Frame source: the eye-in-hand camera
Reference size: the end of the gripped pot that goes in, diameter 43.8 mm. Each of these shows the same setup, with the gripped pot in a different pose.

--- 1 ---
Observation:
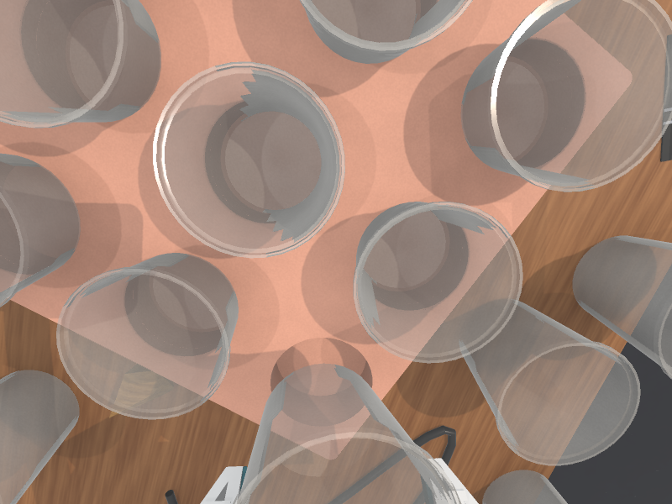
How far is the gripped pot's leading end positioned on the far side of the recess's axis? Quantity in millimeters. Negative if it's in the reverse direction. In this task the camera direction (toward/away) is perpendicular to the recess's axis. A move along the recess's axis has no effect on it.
-4.7
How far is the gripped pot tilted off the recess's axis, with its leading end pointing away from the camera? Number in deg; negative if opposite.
11
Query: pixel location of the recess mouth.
[321, 383]
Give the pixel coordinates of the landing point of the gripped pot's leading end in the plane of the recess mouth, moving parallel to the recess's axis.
[321, 374]

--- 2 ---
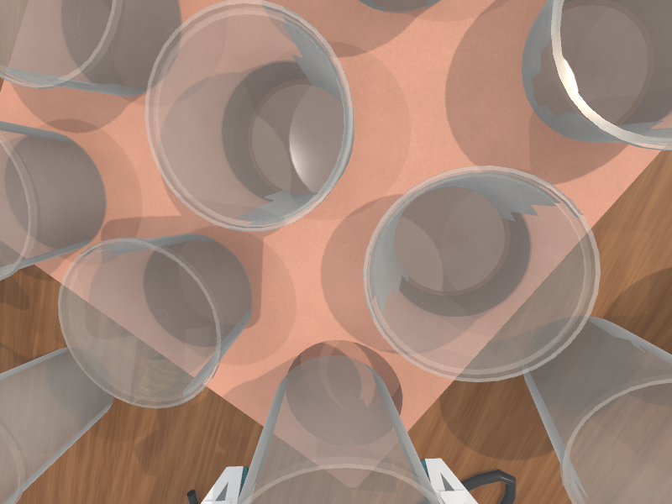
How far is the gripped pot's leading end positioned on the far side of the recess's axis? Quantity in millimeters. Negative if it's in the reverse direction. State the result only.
1.7
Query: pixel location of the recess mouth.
[342, 395]
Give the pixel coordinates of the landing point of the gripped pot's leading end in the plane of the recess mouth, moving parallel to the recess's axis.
[335, 396]

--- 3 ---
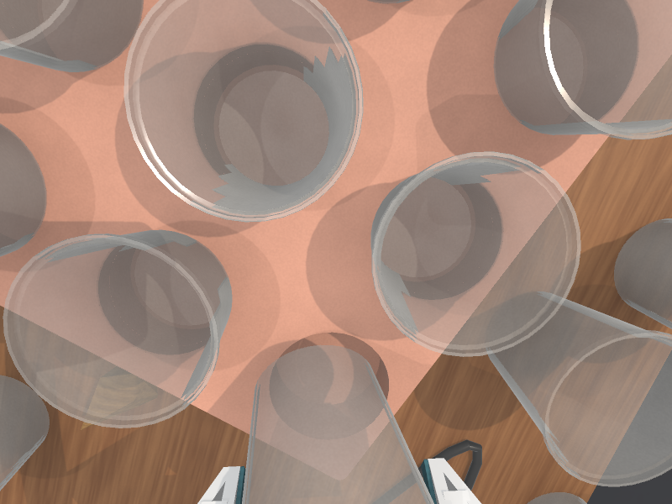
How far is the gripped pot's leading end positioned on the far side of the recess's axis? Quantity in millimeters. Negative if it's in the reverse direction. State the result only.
-4.0
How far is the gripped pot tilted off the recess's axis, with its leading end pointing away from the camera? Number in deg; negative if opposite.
-17
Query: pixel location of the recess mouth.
[329, 387]
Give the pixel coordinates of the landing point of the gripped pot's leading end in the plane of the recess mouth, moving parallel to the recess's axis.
[316, 378]

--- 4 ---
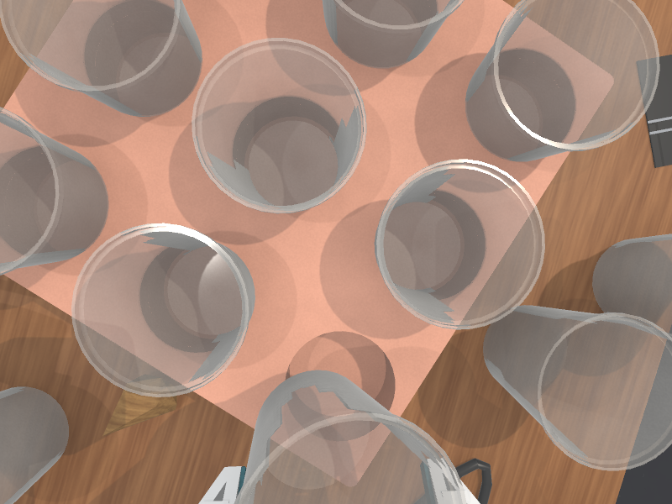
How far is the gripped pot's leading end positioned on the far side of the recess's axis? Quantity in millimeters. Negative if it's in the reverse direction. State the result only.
9.2
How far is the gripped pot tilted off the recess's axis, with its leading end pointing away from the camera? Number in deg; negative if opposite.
3
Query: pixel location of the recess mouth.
[340, 386]
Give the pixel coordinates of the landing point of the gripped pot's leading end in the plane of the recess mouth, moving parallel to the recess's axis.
[315, 409]

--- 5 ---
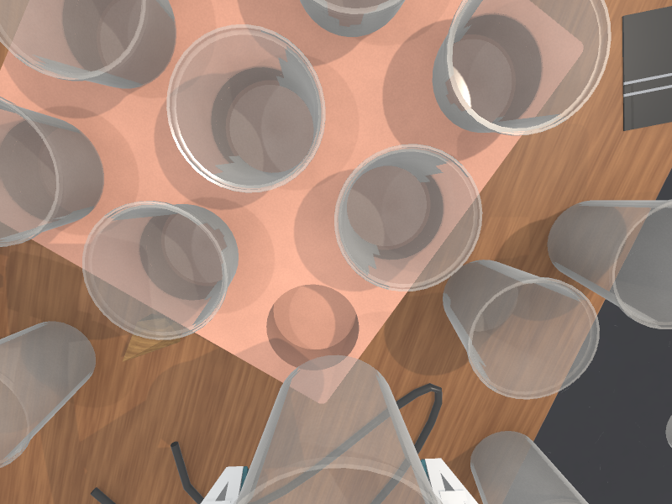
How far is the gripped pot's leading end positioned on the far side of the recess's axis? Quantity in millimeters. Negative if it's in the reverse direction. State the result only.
8.7
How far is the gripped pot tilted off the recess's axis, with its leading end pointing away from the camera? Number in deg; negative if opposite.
0
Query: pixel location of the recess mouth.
[312, 328]
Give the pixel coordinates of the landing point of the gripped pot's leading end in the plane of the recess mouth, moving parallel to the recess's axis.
[334, 345]

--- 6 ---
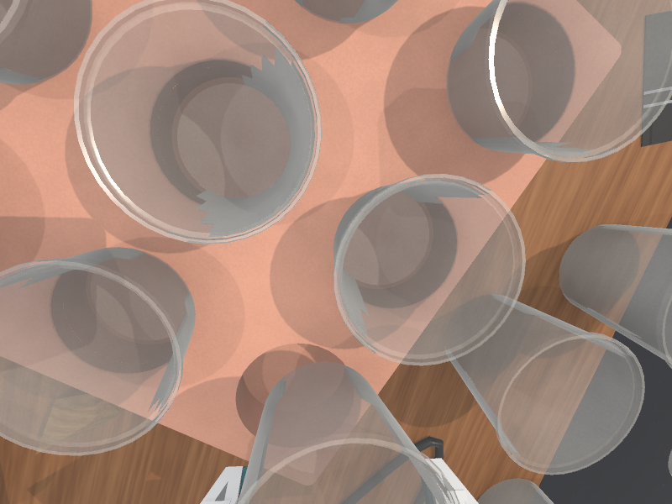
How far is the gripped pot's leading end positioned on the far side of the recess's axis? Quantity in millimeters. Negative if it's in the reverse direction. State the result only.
3.6
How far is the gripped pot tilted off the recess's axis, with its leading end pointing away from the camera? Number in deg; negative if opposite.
8
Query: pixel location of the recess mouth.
[296, 397]
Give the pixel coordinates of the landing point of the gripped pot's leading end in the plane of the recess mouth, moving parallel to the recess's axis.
[319, 402]

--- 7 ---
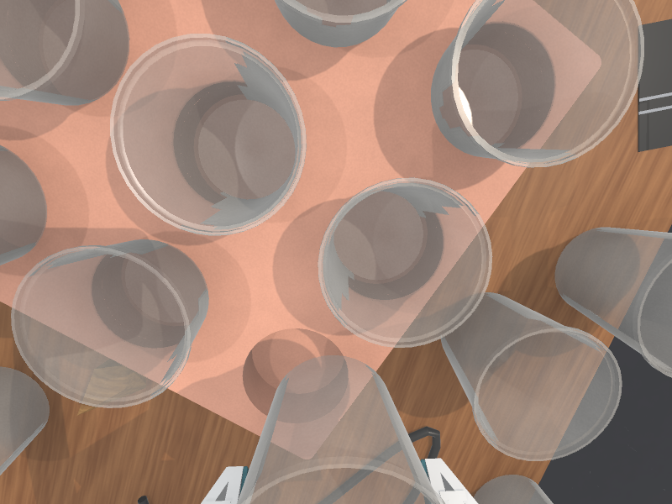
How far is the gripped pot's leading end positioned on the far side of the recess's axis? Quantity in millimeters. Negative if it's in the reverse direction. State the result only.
-2.8
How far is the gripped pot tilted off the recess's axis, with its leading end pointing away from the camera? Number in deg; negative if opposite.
0
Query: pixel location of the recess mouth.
[295, 377]
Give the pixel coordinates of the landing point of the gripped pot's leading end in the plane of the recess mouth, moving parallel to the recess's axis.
[330, 372]

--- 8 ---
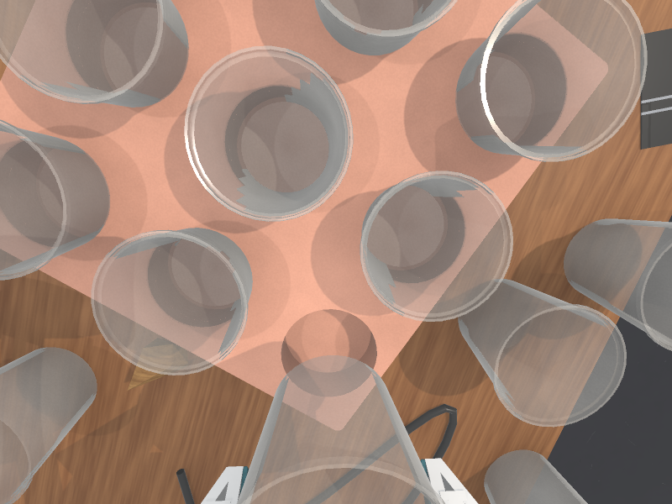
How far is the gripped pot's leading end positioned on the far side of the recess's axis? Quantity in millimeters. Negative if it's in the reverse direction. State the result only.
0.0
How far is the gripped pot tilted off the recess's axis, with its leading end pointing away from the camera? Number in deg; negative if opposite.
0
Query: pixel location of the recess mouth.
[329, 354]
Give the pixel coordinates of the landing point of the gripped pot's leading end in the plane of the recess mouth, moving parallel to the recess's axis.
[329, 354]
